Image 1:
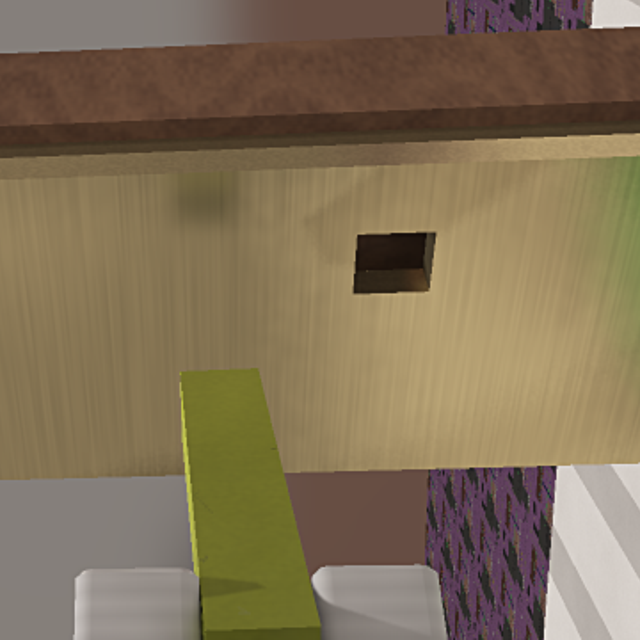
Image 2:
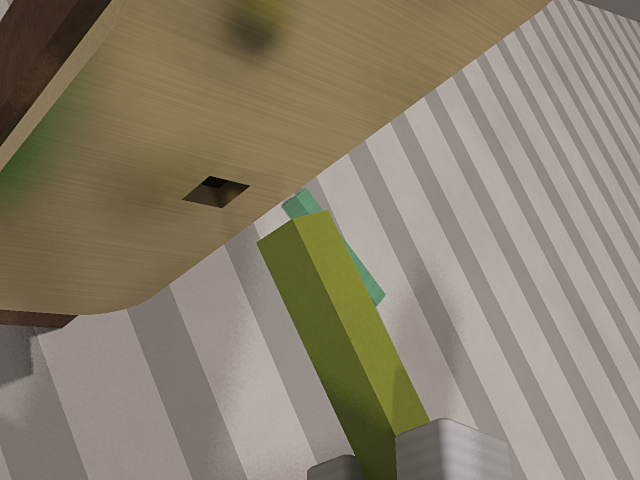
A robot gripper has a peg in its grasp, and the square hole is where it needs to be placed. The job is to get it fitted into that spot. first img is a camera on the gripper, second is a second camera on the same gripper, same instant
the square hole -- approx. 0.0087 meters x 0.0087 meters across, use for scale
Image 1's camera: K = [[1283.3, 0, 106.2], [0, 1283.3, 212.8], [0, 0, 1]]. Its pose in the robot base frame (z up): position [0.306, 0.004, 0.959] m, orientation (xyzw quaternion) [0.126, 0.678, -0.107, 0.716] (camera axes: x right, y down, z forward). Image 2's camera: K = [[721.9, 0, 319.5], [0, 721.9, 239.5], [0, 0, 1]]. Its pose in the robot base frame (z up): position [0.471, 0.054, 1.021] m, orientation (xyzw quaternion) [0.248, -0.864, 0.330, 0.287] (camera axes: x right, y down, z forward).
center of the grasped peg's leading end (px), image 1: [220, 405]
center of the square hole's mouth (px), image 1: [393, 263]
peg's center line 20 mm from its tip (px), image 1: [235, 500]
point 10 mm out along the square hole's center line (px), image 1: [409, 322]
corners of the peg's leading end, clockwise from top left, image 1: [179, 371], [258, 368], [259, 439], [182, 442]
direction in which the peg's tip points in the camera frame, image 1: [0.02, -0.28, 0.96]
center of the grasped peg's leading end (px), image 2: [292, 226]
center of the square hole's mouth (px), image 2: [216, 192]
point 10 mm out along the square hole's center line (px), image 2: [224, 243]
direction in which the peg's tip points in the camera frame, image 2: [-0.43, -0.89, 0.13]
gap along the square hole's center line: 17.5 mm
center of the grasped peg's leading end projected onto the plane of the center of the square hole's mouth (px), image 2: [271, 125]
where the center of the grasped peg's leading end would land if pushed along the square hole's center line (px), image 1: [211, 296]

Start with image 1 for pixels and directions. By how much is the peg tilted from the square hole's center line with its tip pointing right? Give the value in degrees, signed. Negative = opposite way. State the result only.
-4

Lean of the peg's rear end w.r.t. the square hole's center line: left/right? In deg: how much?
4° right

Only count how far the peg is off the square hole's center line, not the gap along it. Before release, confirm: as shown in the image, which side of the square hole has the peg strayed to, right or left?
Left

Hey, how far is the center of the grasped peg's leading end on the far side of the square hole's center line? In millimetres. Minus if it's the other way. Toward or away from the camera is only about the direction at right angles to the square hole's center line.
0.7

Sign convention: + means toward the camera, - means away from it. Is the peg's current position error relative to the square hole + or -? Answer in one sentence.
The error is -.

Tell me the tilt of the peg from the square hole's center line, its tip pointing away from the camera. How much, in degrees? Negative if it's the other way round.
20

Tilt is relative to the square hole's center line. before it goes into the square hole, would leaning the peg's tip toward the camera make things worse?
no
